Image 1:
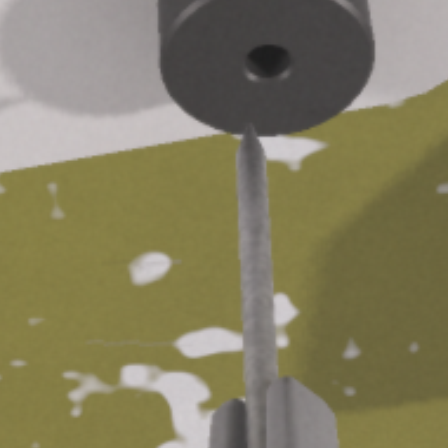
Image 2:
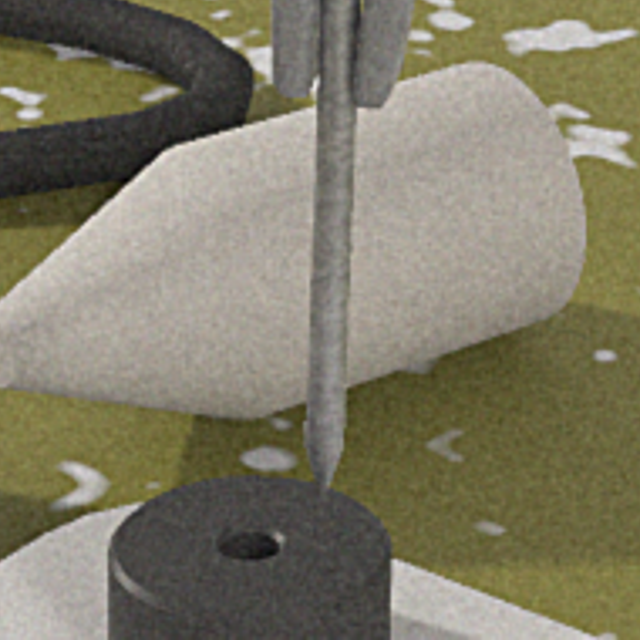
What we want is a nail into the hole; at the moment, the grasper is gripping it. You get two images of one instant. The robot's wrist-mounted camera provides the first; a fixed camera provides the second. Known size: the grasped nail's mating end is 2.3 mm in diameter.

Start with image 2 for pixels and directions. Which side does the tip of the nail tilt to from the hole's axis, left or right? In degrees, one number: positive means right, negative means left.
-1
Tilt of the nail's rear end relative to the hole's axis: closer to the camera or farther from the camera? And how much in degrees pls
0°
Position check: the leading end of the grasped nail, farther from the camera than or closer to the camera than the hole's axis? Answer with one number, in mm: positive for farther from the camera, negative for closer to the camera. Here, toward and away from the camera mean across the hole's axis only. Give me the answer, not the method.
1.6
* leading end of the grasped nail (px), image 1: [249, 123]
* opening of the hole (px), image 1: [268, 64]
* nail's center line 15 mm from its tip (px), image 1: [256, 270]
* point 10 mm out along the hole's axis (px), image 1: [276, 155]
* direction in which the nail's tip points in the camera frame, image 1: [-0.04, -0.69, 0.73]
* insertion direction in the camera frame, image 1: [-0.06, -0.68, 0.73]
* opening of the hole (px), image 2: [250, 542]
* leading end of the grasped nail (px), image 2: [322, 496]
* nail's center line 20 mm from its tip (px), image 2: [333, 194]
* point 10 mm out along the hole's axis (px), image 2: [251, 393]
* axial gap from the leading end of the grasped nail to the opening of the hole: 2.2 mm
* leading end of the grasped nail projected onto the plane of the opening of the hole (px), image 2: [321, 528]
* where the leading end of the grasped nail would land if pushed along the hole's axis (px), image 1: [247, 104]
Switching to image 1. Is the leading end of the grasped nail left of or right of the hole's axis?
left
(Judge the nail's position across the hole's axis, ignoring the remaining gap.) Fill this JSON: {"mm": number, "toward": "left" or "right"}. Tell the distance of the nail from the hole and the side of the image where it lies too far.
{"mm": 1.8, "toward": "left"}
